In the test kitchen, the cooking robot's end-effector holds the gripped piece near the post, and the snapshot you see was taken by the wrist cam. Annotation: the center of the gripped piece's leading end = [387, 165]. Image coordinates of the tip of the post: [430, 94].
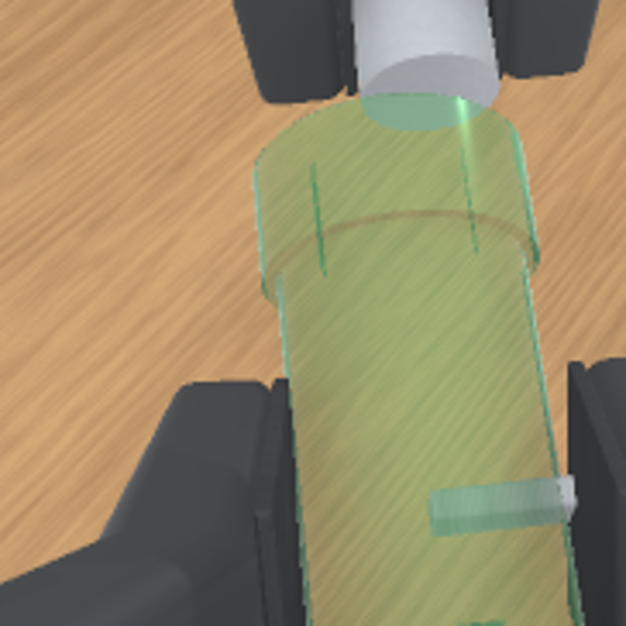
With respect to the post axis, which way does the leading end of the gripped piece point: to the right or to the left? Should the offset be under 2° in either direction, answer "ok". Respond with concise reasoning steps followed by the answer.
Leading end at [387, 165]
30 mm back along its center line: [431, 520]
If it were straight, that would be at [431, 520]
The difference has a component of 0.0 px to the left
At about 13.51 px/mm, that's 0.0 / 13.51 = 0.0 mm
Its rear end leans asin(0.0 / 30) = 0° that way
Answer: ok
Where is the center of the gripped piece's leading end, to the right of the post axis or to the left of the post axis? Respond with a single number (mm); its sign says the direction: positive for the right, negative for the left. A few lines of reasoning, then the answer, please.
Leading end at [387, 165], post at [430, 94]
Gap along the axis ≈ 6.3 mm
Pushed straight on, it lands at [379, 99]
Its miss has a component of 51.7 px to the left
Scale that way ≈ 12.02 px/mm
Offset = 51.7 / 12.02 = 4.3 mm
Answer: -4.3
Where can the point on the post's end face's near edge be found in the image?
[426, 55]
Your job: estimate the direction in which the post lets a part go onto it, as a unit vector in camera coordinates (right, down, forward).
[-0.10, -0.93, 0.35]
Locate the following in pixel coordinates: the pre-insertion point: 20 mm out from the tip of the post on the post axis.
[461, 313]
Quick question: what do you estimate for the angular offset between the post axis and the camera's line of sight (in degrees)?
58°
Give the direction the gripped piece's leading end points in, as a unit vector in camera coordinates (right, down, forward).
[-0.10, -0.93, 0.35]
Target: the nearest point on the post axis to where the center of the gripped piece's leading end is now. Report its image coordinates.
[439, 160]
